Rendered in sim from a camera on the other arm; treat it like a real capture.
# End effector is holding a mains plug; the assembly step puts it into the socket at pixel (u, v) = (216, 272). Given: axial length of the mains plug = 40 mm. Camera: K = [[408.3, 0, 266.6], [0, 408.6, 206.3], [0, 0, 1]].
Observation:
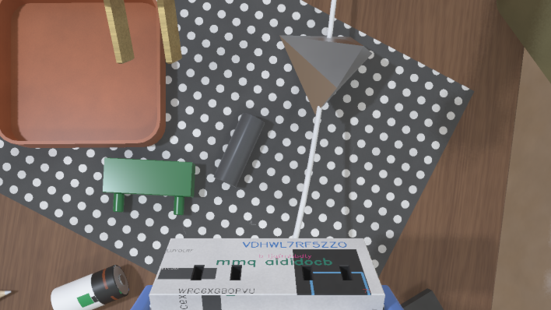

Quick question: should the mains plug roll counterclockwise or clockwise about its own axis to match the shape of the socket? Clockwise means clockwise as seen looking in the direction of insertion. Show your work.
Across its leading end, its midline runs from (123, 61) to (177, 61)
Matched to the socket, that would run from (121, 62) to (179, 60)
So it's rolled about 11° clockwise
=> counterclockwise
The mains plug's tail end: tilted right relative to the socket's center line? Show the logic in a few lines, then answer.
Leading end at (150, 61)
10 mm back along its center line: (142, 16)
If it were straight, that would be at (144, 16)
The difference has a component of 1.8 px left
At about 4.47 px/mm, that's 1.8 / 4.47 = 0.4 mm
Its tail end leans asin(0.4 / 10) = 2° that way, so its leading end points right
=> no
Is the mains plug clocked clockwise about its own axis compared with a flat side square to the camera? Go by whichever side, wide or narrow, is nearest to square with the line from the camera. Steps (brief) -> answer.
Across its leading end, its midline runs from (123, 61) to (177, 61)
Square to the camera, that would run from (119, 64) to (179, 59)
So it's rolled about 27° clockwise
=> yes
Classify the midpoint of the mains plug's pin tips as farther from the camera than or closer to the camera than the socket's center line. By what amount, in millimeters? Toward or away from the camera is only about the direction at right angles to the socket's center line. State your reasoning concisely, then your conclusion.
Leading end at (150, 61), socket at (216, 272)
Gap along the axis ≈ 67.2 mm
Pushed straight in, it lands at (178, 281)
Its miss has a component of 4.1 px closer to the camera
Scale that way ≈ 1.88 px/mm
Offset = 4.1 / 1.88 = 2.2 mm
=> closer, 2.2 mm
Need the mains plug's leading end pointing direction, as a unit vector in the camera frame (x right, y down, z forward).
[0.04, 0.87, 0.49]
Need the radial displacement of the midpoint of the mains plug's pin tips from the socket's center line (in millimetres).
12.8 mm
